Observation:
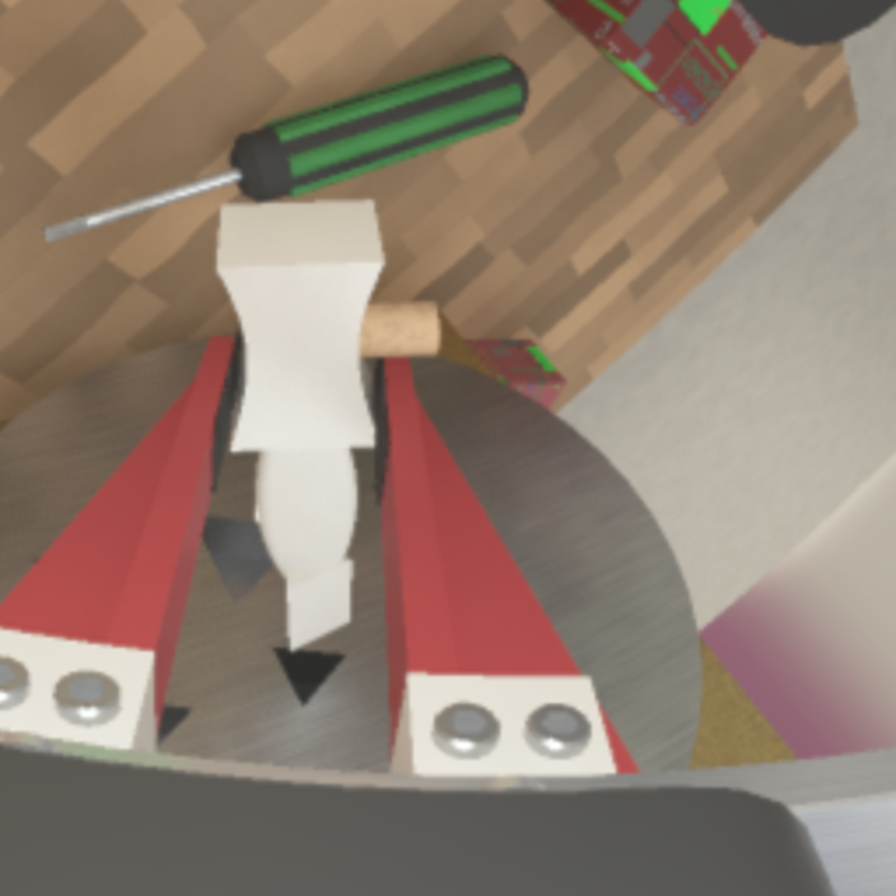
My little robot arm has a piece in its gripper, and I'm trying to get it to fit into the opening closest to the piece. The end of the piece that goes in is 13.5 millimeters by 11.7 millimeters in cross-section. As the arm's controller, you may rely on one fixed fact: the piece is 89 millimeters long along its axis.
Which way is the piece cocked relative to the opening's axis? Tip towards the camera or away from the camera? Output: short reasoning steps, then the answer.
If it were straight, the piece would be seen about 30° from end-on
It's seen about 38° from end-on
Its back end leans 38 - 30 = 8° away from the camera, so its tip points towards the camera
Answer: towards
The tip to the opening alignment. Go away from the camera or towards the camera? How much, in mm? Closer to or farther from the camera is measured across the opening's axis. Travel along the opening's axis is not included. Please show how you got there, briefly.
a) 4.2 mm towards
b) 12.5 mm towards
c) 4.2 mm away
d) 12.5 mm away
Tip at (309, 624), opening at (307, 669)
Gap along the axis ≈ 11.6 mm
Pushed straight in, it lands at (306, 651)
Its miss has a component of 17.9 px away from the camera
Scale that way ≈ 4.23 px/mm
Offset = 17.9 / 4.23 = 4.2 mm
Answer: a
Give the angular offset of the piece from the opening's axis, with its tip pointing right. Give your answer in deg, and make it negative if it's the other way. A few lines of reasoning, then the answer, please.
Tip at (309, 624)
50 mm back along its center line: (304, 435)
If it were straight, that would be at (329, 469)
The difference has a component of 29.1 px left
At about 6.24 px/mm, that's 29.1 / 6.24 = 4.7 mm
Its back end leans asin(4.7 / 50) = 5° that way, so its tip points right
Answer: +5
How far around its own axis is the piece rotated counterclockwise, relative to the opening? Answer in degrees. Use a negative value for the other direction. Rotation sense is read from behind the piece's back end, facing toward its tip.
-23
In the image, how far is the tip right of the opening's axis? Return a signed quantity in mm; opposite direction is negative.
-0.7
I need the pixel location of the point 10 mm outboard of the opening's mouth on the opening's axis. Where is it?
(310, 646)
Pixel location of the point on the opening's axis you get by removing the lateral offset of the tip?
(310, 642)
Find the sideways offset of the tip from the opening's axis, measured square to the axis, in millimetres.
4.3
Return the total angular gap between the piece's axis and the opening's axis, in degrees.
10
